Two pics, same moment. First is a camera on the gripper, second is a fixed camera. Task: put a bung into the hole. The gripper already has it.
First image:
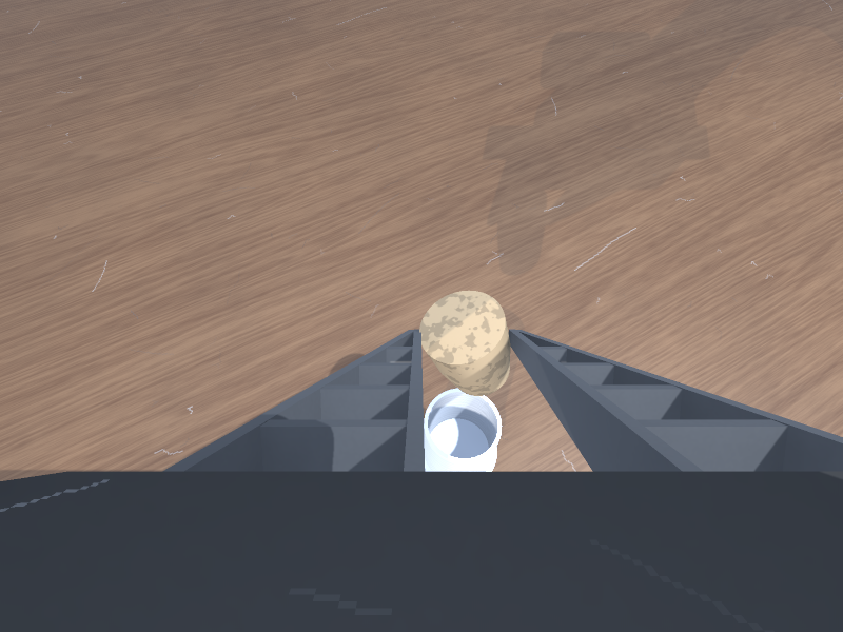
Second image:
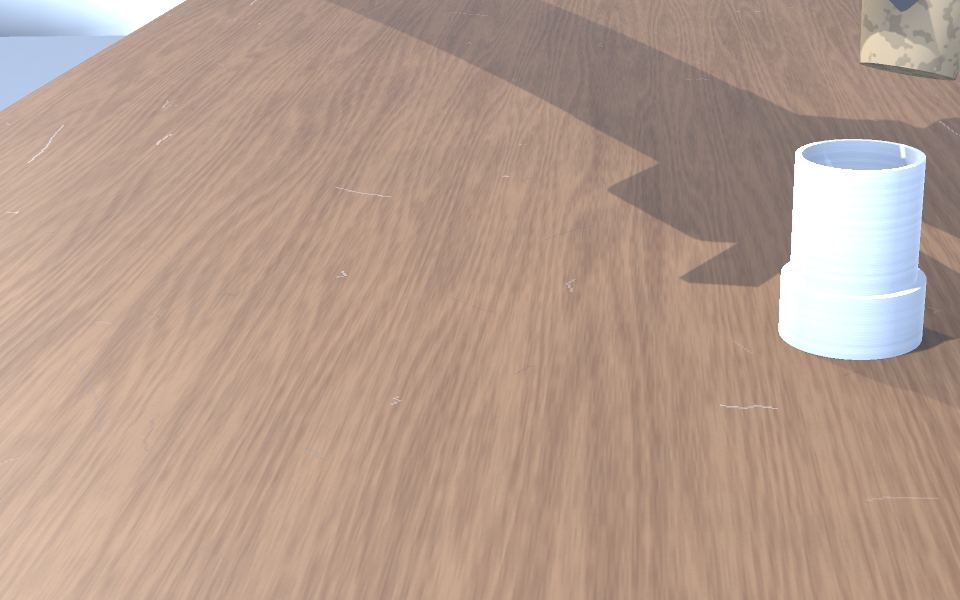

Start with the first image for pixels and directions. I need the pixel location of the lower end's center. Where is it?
[480, 369]
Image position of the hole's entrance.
[462, 423]
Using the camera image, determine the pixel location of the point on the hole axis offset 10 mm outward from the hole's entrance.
[465, 412]
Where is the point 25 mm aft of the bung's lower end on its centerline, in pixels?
[462, 328]
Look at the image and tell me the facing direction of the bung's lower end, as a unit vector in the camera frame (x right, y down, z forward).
[0.31, 0.57, 0.77]
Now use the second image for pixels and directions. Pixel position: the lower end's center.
[907, 71]
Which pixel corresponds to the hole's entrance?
[860, 154]
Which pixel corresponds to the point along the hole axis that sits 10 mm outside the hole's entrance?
[862, 109]
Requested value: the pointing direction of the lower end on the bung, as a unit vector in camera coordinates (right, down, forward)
[-0.19, 0.98, 0.12]
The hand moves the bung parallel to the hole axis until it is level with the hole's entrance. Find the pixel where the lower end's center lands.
[900, 166]
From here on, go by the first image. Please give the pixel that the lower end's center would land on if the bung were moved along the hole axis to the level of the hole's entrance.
[474, 394]
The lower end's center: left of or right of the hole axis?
Right
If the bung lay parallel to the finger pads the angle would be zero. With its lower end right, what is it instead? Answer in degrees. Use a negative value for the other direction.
18
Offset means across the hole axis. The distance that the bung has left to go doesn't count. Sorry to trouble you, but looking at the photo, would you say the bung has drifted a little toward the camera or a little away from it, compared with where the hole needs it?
away
